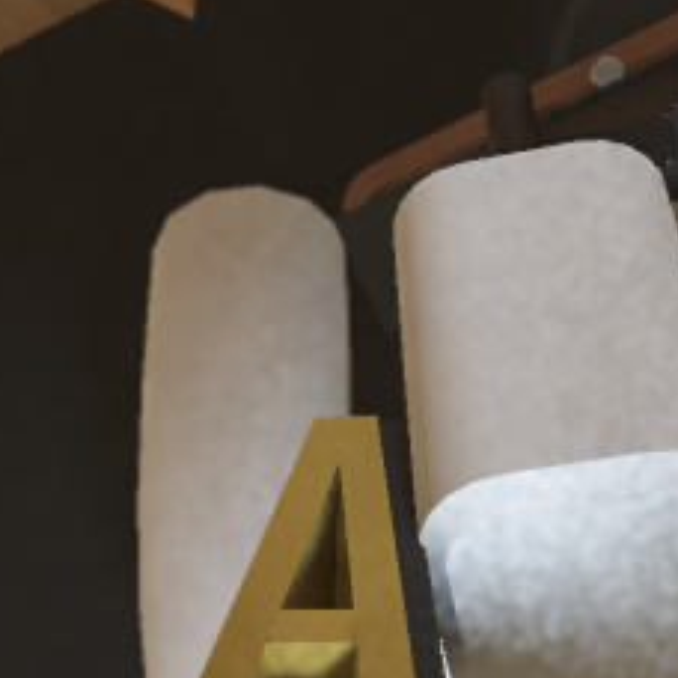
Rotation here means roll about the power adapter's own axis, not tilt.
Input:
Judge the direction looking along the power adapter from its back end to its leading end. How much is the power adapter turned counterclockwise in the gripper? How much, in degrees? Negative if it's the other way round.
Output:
13.7
